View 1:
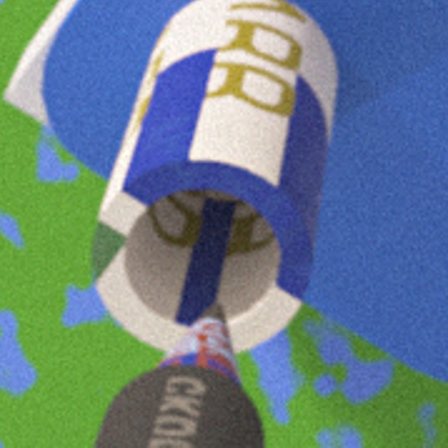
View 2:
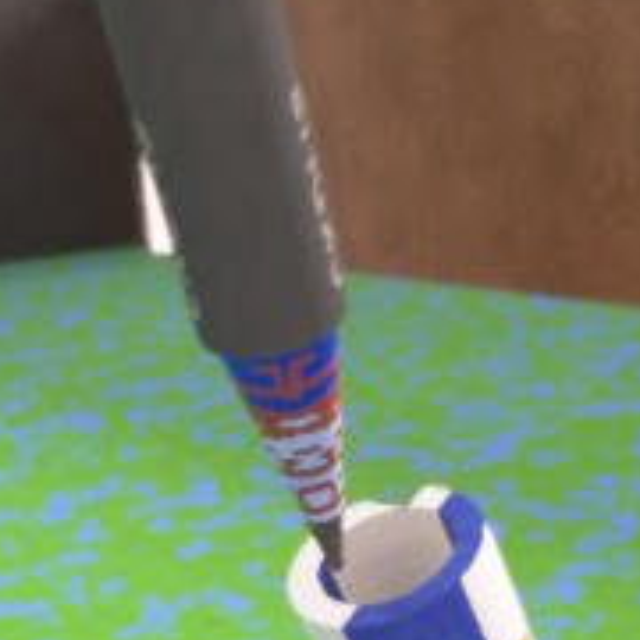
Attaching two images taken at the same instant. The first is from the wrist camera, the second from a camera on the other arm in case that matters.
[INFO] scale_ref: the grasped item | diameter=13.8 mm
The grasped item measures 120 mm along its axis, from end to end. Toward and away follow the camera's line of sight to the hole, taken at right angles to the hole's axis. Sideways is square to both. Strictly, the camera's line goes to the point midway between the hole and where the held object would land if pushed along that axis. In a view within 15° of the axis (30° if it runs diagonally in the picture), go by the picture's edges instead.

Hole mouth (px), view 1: (202, 259)
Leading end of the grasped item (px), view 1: (216, 310)
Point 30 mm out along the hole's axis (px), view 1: (160, 439)
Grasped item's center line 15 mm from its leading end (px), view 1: (200, 372)
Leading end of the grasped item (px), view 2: (337, 567)
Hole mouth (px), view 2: (386, 554)
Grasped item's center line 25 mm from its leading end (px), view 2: (283, 361)
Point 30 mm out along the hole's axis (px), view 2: (276, 312)
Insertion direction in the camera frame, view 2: [0.27, 0.77, 0.58]
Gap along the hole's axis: 1.2 mm
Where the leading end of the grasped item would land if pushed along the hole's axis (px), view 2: (341, 575)
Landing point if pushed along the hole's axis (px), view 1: (218, 304)
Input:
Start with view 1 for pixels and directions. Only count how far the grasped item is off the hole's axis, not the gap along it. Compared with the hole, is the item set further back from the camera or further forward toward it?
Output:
Further back
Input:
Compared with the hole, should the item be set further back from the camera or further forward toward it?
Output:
Further forward
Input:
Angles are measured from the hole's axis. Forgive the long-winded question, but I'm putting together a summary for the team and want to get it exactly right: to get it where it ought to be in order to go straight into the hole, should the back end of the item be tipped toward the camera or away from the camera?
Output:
Away
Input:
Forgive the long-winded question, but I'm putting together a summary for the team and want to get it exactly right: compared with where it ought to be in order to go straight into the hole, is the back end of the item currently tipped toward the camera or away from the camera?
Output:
Toward
